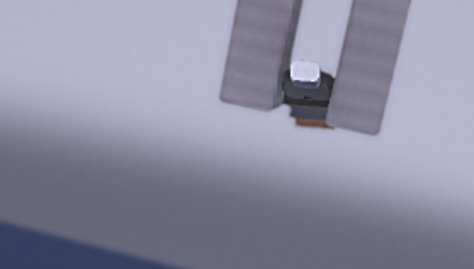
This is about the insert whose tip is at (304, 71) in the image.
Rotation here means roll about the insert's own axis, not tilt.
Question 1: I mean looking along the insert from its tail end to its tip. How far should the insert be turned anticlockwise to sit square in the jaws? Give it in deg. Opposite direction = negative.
8
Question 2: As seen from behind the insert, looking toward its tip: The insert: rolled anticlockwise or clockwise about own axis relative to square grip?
clockwise
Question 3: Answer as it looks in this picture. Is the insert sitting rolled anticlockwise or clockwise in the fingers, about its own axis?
anticlockwise
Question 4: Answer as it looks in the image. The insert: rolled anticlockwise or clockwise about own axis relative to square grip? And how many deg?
anticlockwise, 8°
